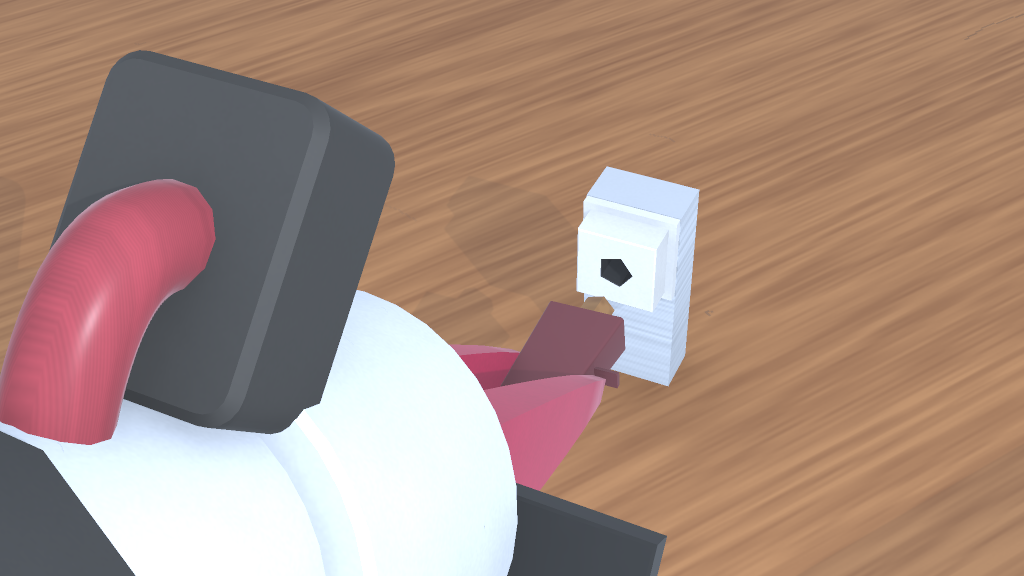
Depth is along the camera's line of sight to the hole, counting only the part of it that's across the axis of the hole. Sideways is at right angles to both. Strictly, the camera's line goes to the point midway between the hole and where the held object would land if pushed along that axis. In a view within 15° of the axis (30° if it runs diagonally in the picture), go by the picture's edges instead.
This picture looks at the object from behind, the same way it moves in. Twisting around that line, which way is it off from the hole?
Counterclockwise.
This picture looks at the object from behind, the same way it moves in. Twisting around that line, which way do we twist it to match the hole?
Clockwise.
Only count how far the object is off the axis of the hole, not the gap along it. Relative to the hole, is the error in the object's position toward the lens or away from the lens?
Toward the lens
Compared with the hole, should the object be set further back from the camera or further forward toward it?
Further back
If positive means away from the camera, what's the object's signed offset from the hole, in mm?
-2 mm
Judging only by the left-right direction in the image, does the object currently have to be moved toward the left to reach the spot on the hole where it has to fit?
Yes
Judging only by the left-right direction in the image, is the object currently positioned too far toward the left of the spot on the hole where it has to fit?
No
